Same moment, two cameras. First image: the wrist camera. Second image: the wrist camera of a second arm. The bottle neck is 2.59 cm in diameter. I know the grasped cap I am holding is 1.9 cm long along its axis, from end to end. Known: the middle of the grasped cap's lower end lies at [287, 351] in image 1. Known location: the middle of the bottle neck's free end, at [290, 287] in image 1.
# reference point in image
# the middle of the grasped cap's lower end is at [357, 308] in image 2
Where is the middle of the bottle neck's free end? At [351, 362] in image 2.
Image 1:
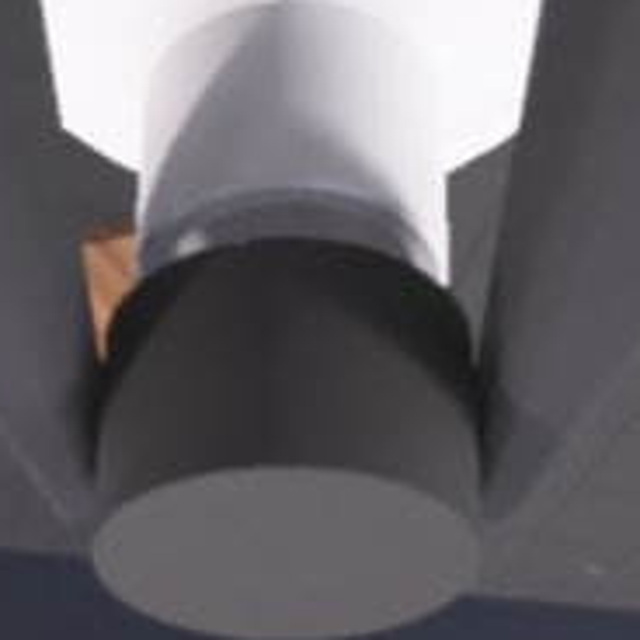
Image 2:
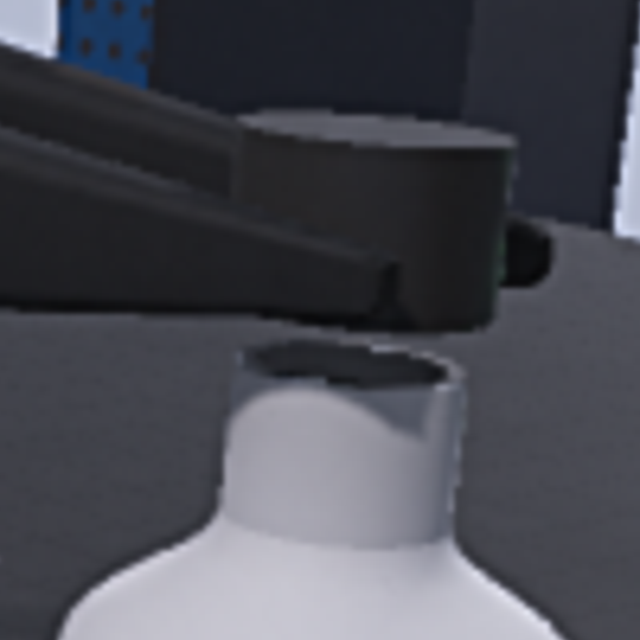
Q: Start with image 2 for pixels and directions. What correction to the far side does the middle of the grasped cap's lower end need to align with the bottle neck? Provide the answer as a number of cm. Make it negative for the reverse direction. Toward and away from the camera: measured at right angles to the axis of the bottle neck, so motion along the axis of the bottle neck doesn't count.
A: 0.02
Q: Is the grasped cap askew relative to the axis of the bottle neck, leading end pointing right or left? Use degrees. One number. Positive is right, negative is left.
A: 0.0
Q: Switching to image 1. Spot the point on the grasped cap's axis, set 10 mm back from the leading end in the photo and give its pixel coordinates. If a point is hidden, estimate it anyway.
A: [286, 458]
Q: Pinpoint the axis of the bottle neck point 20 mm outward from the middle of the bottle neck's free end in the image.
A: [287, 501]
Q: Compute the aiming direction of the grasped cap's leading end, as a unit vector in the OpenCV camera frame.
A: [0.02, -0.94, 0.35]
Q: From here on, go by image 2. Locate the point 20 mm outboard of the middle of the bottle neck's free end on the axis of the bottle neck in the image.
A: [370, 180]
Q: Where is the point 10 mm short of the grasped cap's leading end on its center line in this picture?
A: [367, 217]
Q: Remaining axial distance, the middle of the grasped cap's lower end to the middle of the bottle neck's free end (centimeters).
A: 0.61 cm
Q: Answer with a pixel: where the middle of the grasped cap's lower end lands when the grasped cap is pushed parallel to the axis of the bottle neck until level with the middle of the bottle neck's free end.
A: [352, 363]
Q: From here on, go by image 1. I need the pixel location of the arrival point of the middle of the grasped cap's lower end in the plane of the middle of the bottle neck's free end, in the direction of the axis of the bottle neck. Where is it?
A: [288, 288]
